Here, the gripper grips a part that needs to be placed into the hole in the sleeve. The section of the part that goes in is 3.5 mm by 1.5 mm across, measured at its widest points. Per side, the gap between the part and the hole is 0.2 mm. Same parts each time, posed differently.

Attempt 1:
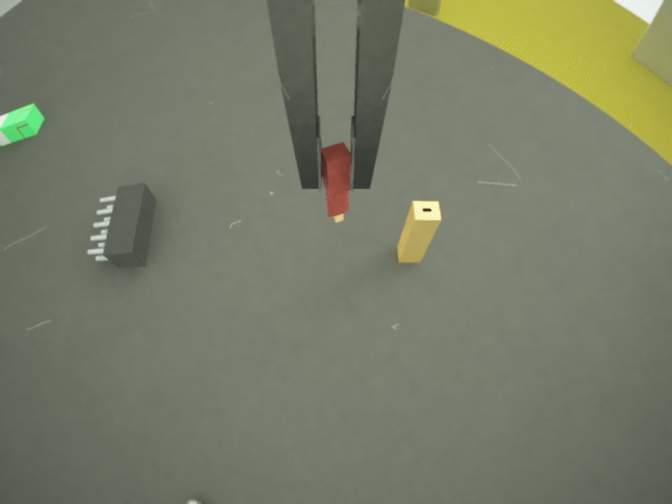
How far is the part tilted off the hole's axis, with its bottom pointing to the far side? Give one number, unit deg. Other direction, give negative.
-4

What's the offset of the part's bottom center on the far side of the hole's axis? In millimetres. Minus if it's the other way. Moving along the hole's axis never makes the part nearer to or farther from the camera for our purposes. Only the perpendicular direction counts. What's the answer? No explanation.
-14
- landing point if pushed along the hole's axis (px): (338, 221)

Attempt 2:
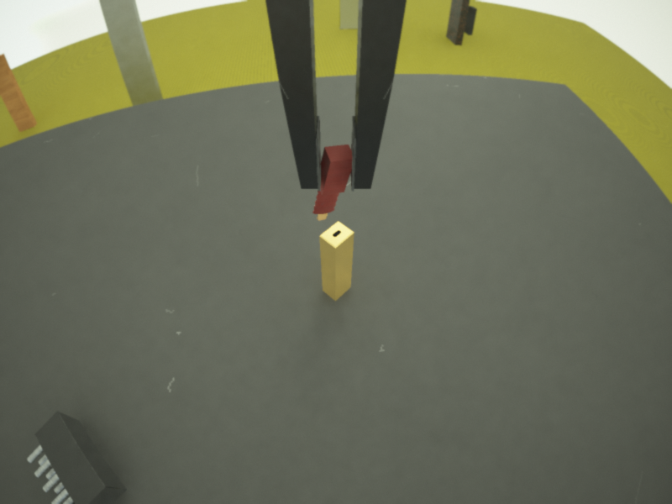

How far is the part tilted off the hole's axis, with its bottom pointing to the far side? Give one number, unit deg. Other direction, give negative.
8

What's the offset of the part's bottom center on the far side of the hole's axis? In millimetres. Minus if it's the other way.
1
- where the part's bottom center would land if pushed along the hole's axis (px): (322, 231)

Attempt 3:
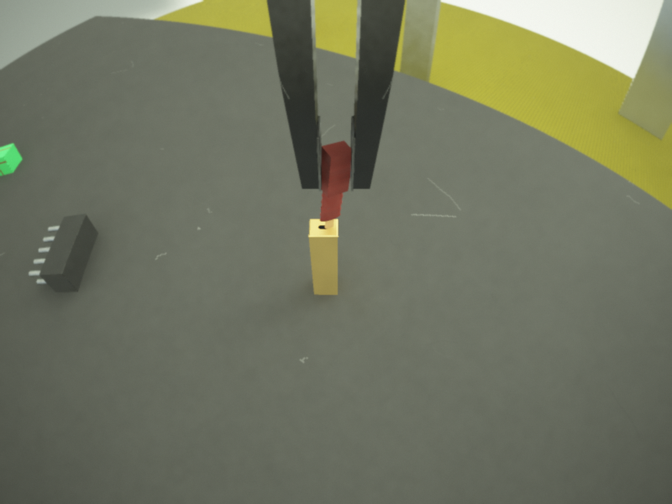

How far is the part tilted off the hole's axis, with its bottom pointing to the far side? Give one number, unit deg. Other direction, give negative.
0
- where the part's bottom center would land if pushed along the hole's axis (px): (329, 227)

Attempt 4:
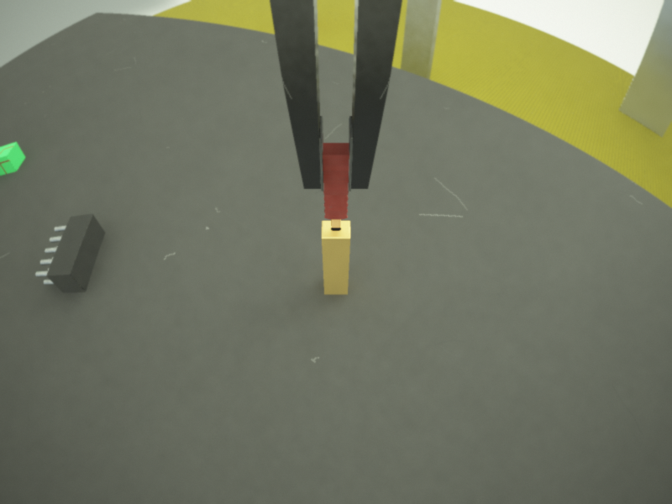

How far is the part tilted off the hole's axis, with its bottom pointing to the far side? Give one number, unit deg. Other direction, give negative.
0

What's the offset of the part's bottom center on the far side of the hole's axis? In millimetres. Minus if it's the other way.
0
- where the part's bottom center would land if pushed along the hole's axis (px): (335, 228)

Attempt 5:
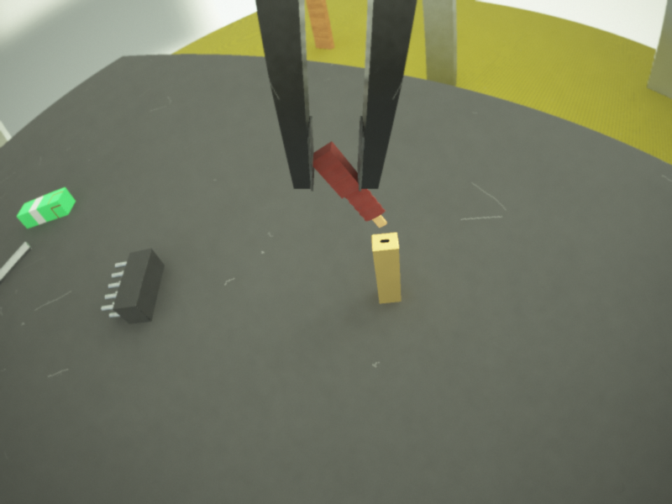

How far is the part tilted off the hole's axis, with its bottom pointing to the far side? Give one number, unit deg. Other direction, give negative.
-7

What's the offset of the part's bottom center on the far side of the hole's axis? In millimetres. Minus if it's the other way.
-7
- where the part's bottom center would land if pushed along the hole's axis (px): (385, 255)

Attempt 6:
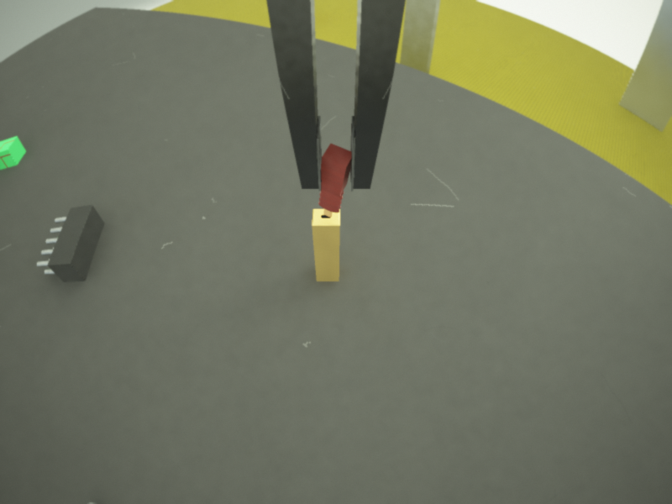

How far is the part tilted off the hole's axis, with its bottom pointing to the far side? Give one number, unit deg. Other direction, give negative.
12

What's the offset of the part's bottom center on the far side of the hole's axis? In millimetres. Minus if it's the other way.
-1
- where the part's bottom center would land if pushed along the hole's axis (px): (327, 219)

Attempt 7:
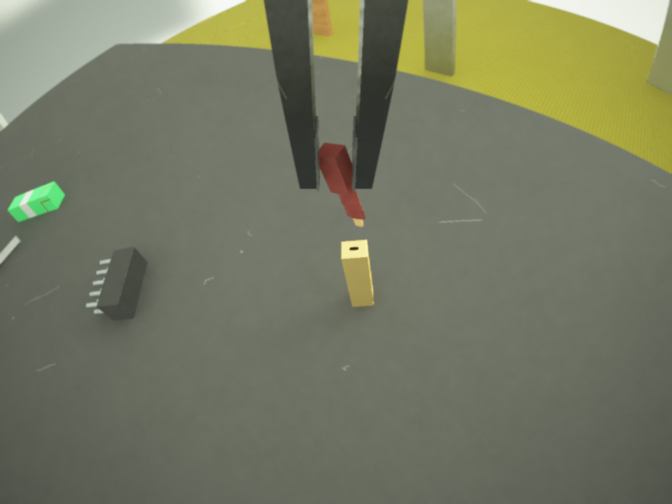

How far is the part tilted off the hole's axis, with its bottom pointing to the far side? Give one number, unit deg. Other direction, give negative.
-1

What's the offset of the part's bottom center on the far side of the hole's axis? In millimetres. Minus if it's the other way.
-2
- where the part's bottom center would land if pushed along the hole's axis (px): (363, 250)

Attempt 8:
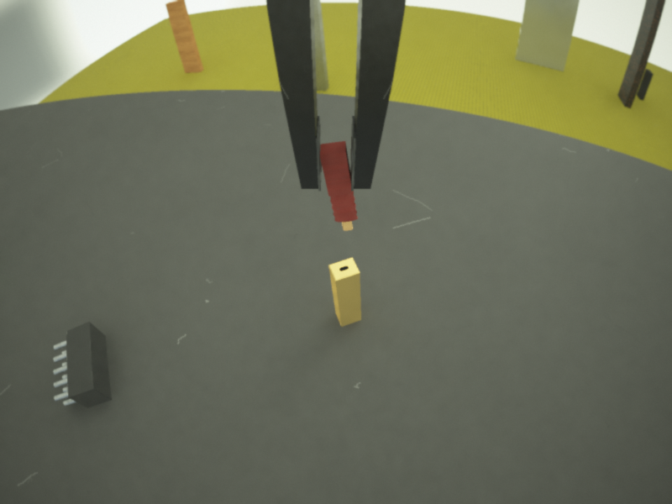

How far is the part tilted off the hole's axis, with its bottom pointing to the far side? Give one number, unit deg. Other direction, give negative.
-2

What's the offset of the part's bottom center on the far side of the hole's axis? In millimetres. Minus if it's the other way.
1
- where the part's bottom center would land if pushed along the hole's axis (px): (350, 265)
